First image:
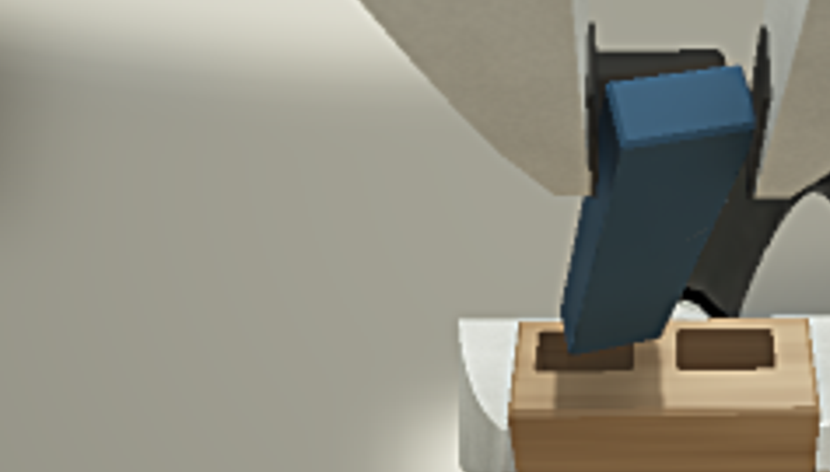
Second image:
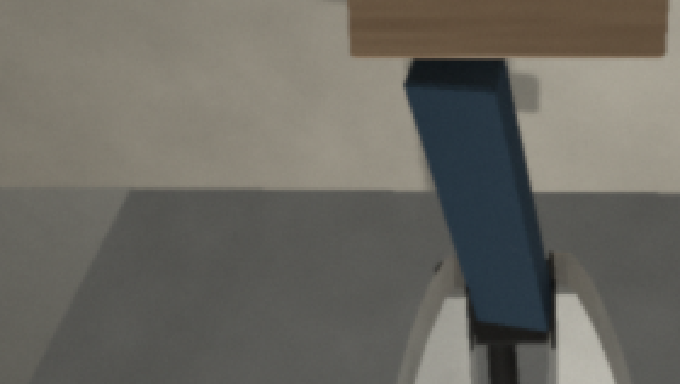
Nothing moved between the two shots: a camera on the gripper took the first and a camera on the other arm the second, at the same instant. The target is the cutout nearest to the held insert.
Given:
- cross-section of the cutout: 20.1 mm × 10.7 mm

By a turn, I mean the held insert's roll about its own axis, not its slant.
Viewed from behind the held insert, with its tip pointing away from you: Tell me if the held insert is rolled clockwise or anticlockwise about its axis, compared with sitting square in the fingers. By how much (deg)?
14° anticlockwise

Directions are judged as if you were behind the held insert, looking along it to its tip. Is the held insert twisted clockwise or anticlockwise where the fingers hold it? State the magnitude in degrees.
14° anticlockwise

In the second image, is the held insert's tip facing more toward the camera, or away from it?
toward

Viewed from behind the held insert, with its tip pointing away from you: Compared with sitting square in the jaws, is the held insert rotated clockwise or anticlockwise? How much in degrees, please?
14° anticlockwise

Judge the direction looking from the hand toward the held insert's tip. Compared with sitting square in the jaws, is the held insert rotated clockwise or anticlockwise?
anticlockwise
